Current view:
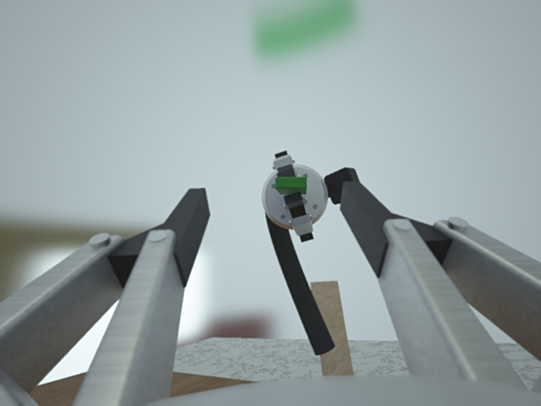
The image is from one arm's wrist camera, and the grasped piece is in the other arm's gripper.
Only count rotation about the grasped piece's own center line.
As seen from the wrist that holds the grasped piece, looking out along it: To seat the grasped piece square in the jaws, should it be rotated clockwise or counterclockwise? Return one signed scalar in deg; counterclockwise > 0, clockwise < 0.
-17
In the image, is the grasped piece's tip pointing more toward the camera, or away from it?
toward
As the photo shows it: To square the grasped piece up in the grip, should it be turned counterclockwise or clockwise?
counterclockwise
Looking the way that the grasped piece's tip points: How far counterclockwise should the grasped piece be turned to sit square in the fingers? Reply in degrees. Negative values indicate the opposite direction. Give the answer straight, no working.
-17
